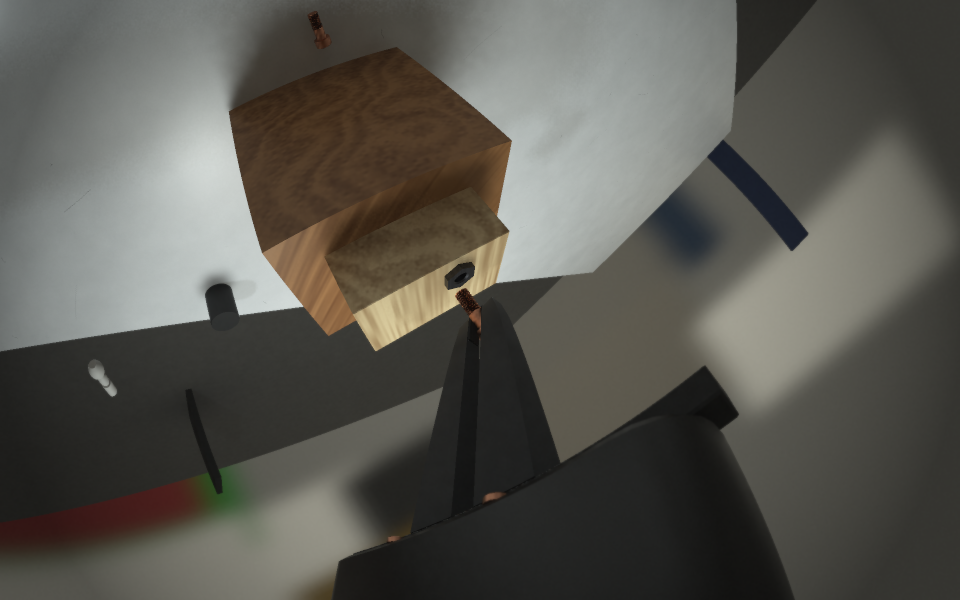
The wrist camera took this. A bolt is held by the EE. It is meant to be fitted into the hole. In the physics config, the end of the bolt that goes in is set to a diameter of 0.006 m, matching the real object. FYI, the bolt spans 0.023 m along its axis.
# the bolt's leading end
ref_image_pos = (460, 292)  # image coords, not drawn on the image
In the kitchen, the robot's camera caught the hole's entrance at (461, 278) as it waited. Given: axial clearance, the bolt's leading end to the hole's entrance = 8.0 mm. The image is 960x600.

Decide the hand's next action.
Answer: Shift the bolt 3.6 mm to the right and 7.3 mm away from the viewer. Then push it straight in.
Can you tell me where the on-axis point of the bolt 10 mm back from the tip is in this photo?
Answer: (474, 312)
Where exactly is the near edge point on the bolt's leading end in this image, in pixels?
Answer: (459, 290)
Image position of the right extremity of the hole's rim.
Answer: (467, 274)
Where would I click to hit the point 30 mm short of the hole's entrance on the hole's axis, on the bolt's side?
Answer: (502, 334)
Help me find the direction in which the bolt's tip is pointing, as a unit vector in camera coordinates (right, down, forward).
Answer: [-0.56, -0.76, 0.33]
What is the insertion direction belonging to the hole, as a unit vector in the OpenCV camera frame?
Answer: [-0.56, -0.77, 0.32]
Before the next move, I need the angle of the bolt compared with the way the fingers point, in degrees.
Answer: 47°
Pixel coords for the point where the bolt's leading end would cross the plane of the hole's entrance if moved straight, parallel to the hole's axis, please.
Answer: (450, 277)
